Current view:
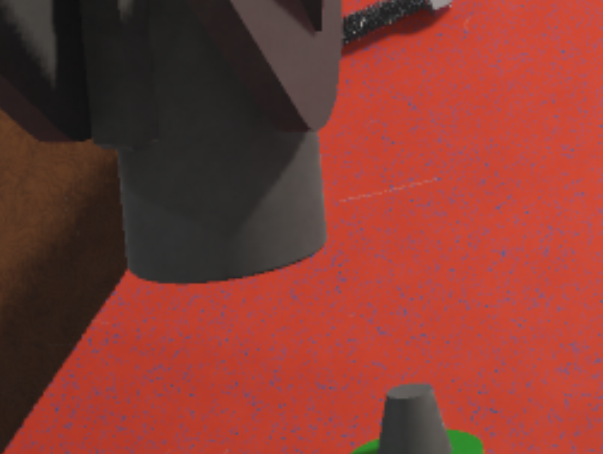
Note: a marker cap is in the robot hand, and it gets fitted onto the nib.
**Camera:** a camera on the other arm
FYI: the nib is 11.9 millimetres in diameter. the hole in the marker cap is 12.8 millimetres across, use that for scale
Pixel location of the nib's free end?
[409, 390]
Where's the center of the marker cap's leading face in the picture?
[229, 254]
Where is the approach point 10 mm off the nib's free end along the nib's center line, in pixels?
[398, 261]
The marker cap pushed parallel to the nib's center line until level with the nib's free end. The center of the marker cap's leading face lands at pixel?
[240, 391]
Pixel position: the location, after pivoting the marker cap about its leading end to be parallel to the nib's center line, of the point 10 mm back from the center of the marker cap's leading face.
[219, 130]
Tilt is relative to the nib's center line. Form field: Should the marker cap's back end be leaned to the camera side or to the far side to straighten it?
The back end should be leaned 3° to the far side.
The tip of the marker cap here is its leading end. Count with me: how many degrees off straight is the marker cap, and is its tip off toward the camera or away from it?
3 degrees, away from the camera.
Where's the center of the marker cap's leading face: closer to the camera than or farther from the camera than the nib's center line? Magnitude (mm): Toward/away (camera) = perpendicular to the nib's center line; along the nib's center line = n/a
6.2 mm farther
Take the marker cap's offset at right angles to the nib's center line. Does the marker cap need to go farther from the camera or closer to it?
Closer to the camera, by 6.2 mm.
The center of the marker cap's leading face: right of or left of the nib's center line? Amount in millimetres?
13.1 mm left
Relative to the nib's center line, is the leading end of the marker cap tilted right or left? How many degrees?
1° right
